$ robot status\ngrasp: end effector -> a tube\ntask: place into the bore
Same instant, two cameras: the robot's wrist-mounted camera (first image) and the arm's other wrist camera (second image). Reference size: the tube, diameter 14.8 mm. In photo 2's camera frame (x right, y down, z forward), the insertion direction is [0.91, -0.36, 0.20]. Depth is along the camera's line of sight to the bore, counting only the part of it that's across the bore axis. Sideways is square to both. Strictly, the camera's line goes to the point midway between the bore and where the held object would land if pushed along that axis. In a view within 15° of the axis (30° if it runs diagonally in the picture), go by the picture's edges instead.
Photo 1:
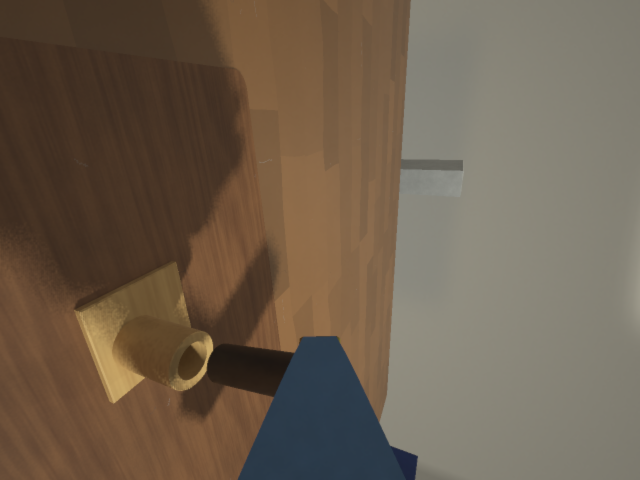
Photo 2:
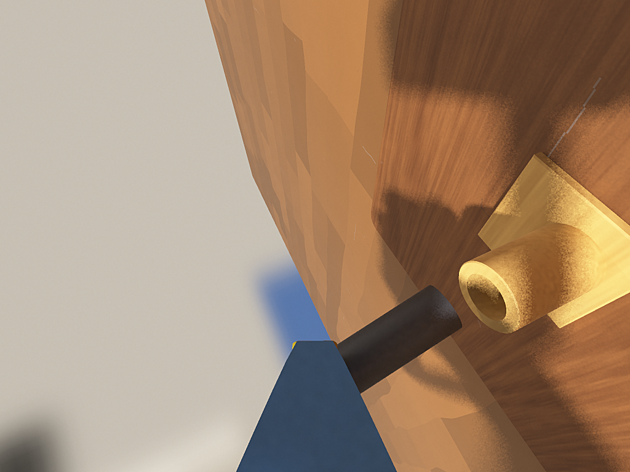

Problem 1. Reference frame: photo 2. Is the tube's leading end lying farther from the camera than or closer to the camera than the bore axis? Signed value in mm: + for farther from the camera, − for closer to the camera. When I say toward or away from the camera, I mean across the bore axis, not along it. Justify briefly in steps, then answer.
Photo 2: tip at [444, 306], bore at [485, 297]
Photo 1: tip at [222, 363], bore at [193, 360]
Let g be the gap along the axis, d the offset away from photo 2's camera, and s the offset downward in photo 2
s ≈ -2.8 mm
In photo 2 it looks 11.0 mm out along the axis: 0.85 g + 0.53 d + 0.01 s = 11.0
In photo 1 it looks 10.6 mm out along the axis: 0.78 g - 0.43 d - 0.45 s = 10.6
Solving: g = 12.4 mm, d = 0.9 mm
Answer: 0.9

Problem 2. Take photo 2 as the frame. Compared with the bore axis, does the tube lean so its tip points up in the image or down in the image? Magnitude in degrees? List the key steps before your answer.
Tip at [444, 306]
30 mm back along its center line: [359, 361]
If it were straight, that would be at [355, 349]
The difference has a component of 12.2 px down in the image
At about 3.73 px/mm, that's 12.2 / 3.73 = 3.3 mm
Its rear end leans asin(3.3 / 30) = 6° that way, so its tip points up in the image
Answer: Up, 6 deg

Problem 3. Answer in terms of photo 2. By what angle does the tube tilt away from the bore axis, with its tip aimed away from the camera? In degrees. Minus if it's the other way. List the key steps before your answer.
If it were straight, the tube would be seen about 64° from end-on
It's seen about 77° from end-on
Its rear end leans 77 - 64 = 13° farther from the camera, so its tip points closer to the camera
Answer: -13

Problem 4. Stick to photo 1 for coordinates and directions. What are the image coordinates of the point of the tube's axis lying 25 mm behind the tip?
[270, 372]

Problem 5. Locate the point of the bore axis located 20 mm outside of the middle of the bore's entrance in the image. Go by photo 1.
[233, 374]

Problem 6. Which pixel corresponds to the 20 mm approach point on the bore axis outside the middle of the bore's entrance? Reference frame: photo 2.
[429, 325]

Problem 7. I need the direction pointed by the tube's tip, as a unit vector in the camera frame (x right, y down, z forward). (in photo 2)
[0.85, -0.53, 0.03]

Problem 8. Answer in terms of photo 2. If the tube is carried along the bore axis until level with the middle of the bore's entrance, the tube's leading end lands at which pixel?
[478, 289]

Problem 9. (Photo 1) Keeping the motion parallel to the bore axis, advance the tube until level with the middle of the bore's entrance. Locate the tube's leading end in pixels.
[198, 354]
